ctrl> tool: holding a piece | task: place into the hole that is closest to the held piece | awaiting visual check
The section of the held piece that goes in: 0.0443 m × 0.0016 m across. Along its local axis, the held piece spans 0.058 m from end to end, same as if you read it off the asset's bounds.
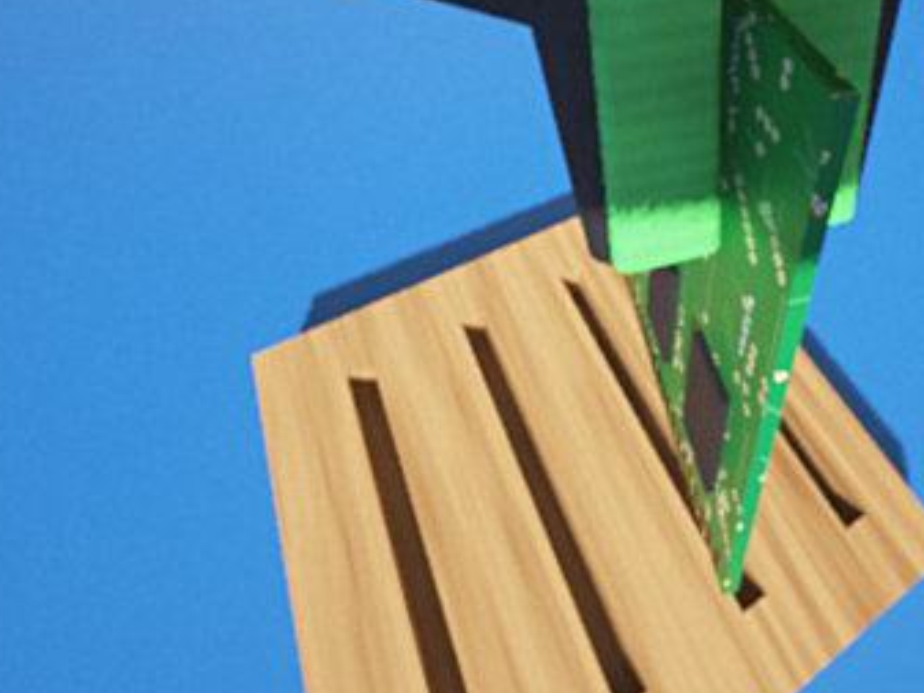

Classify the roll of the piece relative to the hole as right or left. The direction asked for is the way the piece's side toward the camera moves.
left

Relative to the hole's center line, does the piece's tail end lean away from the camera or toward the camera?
away

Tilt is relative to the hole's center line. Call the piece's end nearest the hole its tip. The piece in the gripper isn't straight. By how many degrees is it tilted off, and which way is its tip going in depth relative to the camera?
9°, tip toward the camera

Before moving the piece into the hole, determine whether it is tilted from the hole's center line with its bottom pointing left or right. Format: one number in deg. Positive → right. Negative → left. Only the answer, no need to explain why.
2

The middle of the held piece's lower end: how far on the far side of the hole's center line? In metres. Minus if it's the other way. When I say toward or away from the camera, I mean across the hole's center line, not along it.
0.0004
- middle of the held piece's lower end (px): [664, 387]
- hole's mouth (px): [646, 410]
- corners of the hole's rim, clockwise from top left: [559, 277], [579, 267], [767, 594], [742, 614]
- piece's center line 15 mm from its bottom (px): [672, 305]
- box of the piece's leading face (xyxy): [617, 255, 735, 593]
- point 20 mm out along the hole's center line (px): [658, 331]
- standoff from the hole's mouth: 0.0062 m
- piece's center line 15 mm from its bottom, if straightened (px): [675, 325]
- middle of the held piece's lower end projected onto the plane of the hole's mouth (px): [660, 409]
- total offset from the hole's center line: 0.0018 m
